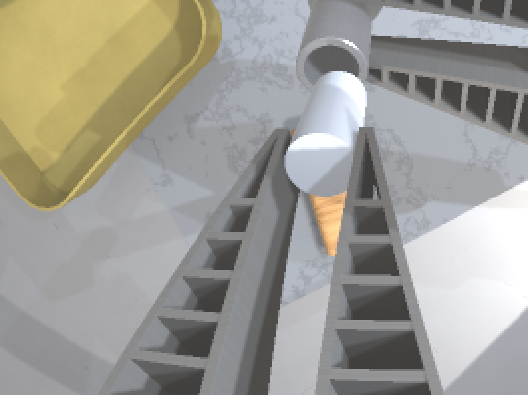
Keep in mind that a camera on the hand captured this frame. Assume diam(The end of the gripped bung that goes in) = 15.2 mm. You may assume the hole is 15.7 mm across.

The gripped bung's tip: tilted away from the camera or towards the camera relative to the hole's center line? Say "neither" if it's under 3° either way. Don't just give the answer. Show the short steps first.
If it were straight, the gripped bung would be seen about 36° from end-on
It's seen about 28° from end-on
Its back end leans 36 - 28 = 8° towards the camera, so its tip points away from the camera
Answer: away
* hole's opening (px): (331,69)
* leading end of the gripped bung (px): (339,96)
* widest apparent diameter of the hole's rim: 57 px
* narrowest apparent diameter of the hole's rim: 47 px
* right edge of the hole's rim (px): (359,73)
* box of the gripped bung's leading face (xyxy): [312, 71, 366, 120]
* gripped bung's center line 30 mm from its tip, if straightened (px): (328,178)
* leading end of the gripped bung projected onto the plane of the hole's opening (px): (342,71)
